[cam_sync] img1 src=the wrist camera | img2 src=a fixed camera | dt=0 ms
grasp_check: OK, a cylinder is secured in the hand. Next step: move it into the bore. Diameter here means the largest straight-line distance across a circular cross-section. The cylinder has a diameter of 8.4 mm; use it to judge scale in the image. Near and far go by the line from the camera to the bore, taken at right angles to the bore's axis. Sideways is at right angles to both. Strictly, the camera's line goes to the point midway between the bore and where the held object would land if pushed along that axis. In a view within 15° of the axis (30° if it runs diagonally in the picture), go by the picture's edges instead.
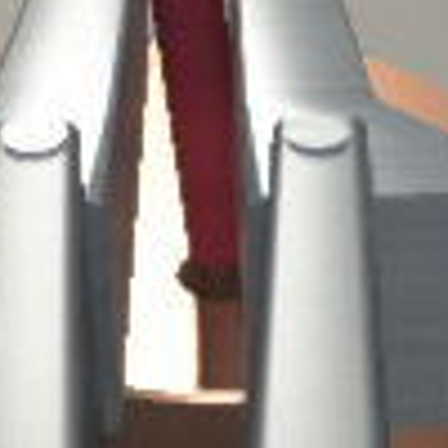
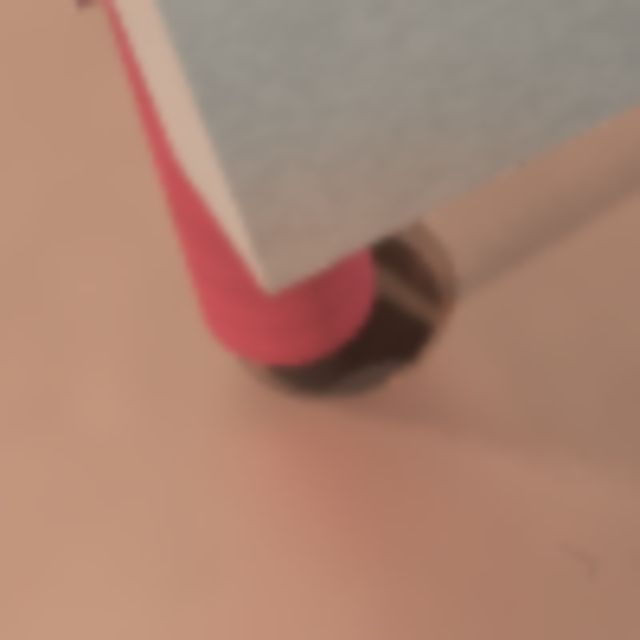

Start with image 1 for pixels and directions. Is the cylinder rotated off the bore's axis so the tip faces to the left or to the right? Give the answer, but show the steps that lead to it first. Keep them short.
Tip at (221, 252)
30 mm back along its center line: (193, 47)
If it were straight, that would be at (218, 42)
The difference has a component of 24.6 px to the left
At about 8.66 px/mm, that's 24.6 / 8.66 = 2.8 mm
Its tail end leans asin(2.8 / 30) = 5° that way, so its tip points to the right
=> right
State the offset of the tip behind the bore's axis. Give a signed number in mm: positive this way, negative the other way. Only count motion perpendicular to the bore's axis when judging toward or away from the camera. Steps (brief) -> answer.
Image 1: tip at (221, 252), bore at (220, 274)
Image 2: tip at (290, 300), bore at (340, 300)
Let g be the gap along the axis, d the offset away from image 1's camera, and s the offset to the right in image 1
s ≈ 0.2 mm
In image 1 it looks 2.8 mm out along the axis: 0.8 g + 0.6 d = 2.8
In image 2 it looks -2.2 mm across the axis (right is positive): -0.98 d - 0.19 s = -2.2
Solving: g = 1.8 mm, d = 2.2 mm
=> 2.2
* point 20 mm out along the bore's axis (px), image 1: (218, 139)
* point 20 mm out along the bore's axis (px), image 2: (249, 58)
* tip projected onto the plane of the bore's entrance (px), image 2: (298, 320)
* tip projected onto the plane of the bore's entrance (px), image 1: (221, 263)
